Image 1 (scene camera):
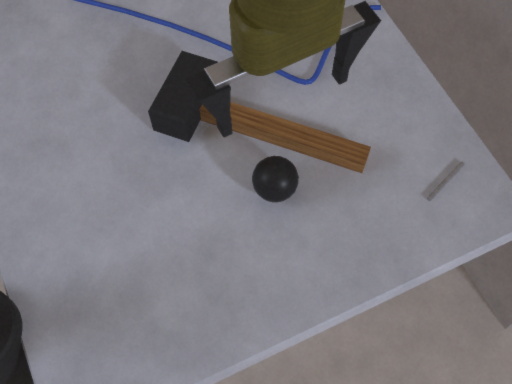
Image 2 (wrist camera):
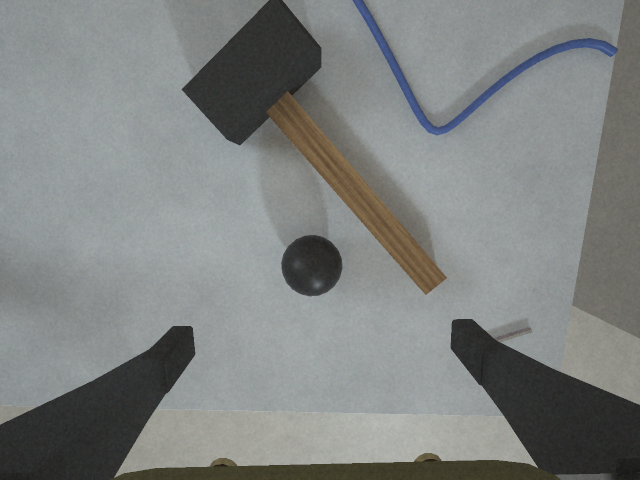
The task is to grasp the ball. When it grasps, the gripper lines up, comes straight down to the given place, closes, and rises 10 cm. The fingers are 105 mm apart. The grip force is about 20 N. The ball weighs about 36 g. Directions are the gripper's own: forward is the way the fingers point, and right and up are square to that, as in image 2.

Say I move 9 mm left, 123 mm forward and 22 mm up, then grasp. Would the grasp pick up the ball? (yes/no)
no

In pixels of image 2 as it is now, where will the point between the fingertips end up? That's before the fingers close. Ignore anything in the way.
(307, 235)
